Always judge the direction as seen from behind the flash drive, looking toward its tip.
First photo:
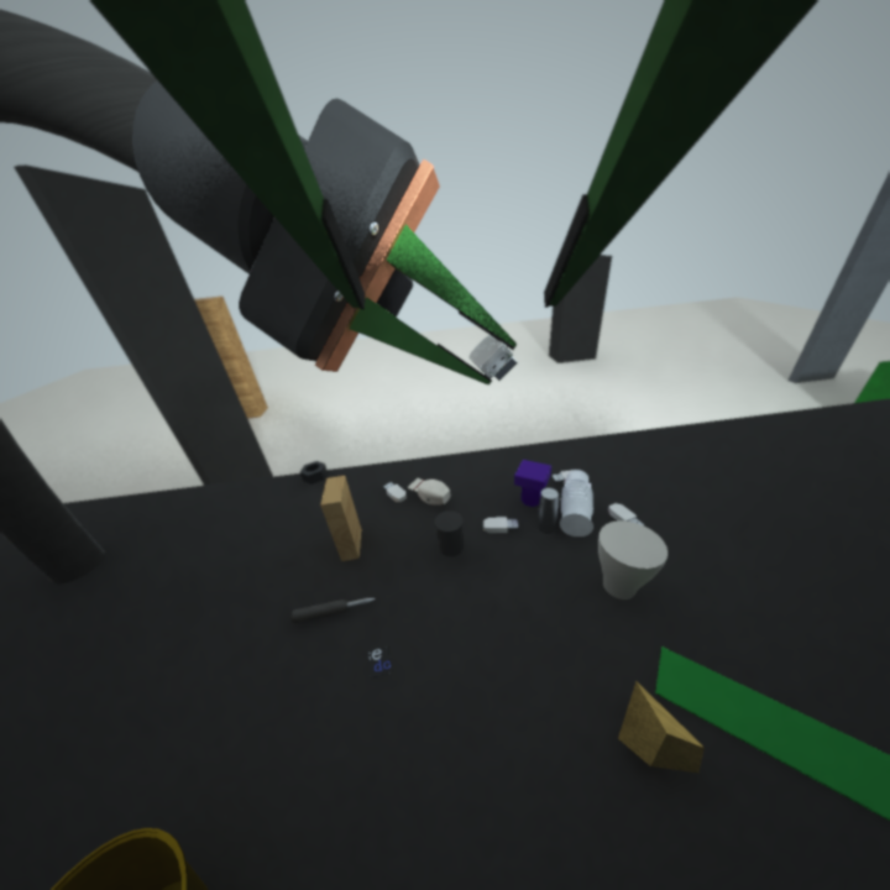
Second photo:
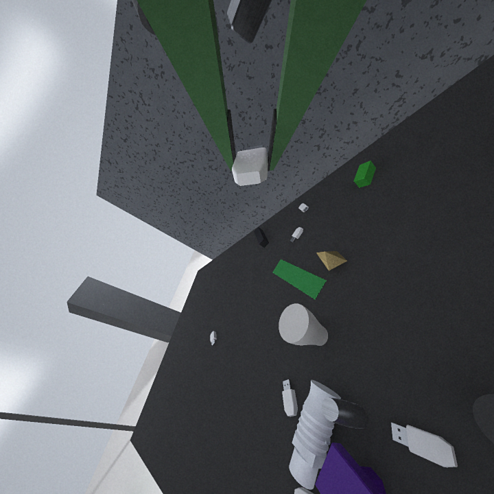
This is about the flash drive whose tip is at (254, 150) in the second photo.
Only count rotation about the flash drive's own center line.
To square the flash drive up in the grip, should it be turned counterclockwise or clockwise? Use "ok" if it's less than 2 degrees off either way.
clockwise
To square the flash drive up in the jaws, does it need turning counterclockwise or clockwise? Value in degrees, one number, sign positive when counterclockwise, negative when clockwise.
-9
